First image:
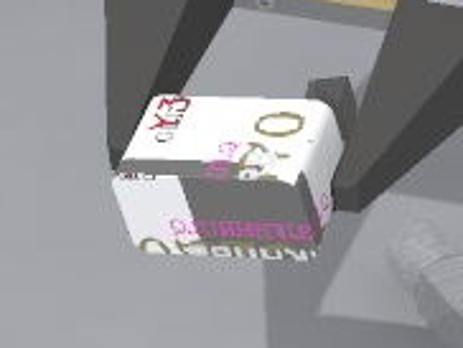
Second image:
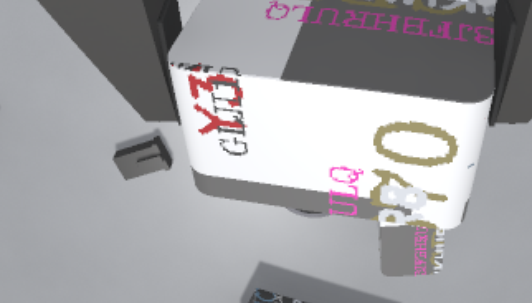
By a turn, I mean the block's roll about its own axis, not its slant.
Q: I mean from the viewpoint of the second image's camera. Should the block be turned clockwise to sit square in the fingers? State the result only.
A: no
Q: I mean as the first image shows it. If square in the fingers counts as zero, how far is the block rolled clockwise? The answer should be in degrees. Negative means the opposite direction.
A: -10
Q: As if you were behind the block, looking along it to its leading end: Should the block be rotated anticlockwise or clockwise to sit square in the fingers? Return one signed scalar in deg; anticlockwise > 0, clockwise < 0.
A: +10
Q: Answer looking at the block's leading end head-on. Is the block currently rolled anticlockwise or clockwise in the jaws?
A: anticlockwise
